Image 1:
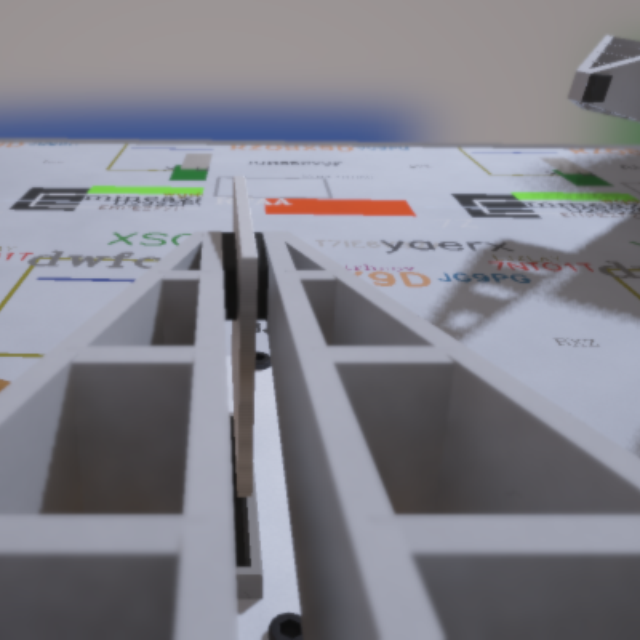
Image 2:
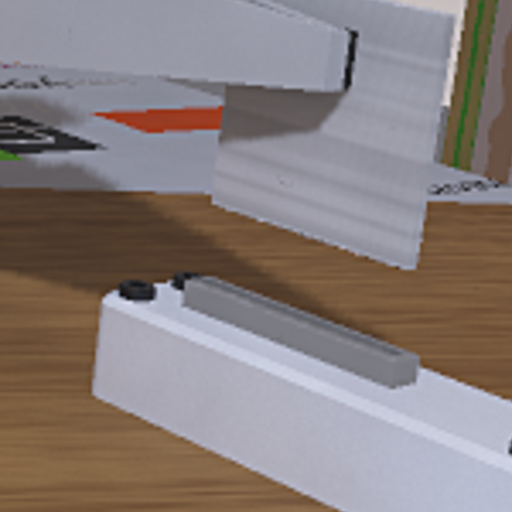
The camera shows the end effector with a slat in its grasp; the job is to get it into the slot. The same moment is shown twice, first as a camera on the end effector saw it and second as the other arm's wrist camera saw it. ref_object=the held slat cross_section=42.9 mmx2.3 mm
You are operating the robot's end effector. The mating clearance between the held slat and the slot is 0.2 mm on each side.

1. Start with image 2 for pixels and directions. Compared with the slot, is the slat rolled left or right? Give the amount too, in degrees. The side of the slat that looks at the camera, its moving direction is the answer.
0°
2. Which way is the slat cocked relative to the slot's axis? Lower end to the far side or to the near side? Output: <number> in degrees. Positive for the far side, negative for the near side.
0
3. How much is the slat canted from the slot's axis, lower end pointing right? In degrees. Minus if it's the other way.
0
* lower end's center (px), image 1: (240, 418)
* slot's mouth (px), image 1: (239, 480)
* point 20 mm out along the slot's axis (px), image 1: (240, 389)
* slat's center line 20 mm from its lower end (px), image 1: (241, 320)
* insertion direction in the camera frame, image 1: [0.00, 0.93, 0.36]
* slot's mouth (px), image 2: (297, 315)
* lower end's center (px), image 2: (308, 235)
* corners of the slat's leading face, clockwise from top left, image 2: (210, 204), (219, 202), (416, 269), (407, 271)
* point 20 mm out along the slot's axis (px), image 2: (314, 198)
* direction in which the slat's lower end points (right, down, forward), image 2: [-0.12, 0.96, 0.27]
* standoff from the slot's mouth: 13.8 mm
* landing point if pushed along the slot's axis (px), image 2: (297, 315)
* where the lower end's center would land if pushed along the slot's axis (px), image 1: (239, 480)
